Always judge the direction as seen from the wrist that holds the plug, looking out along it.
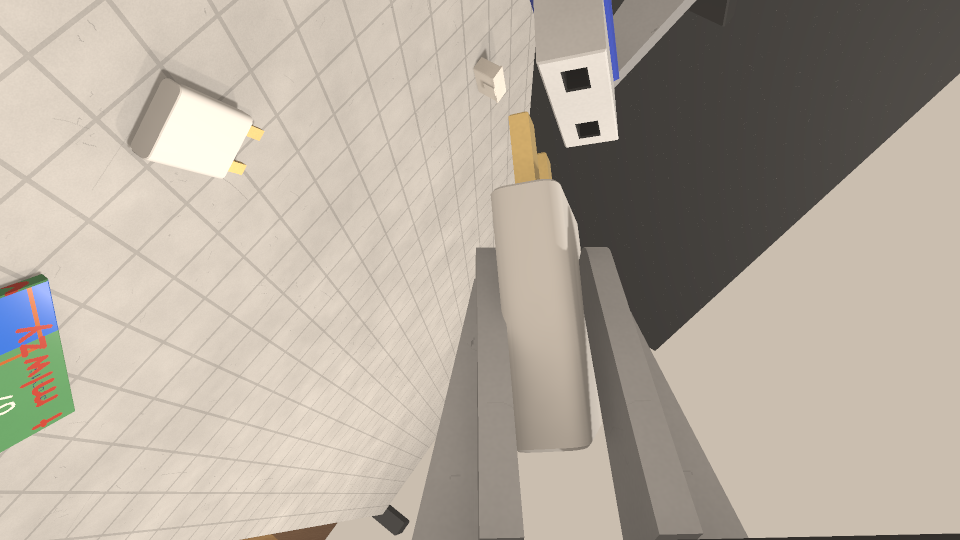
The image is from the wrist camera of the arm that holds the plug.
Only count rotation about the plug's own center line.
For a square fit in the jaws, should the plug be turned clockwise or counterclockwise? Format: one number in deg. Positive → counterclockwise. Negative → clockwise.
-18
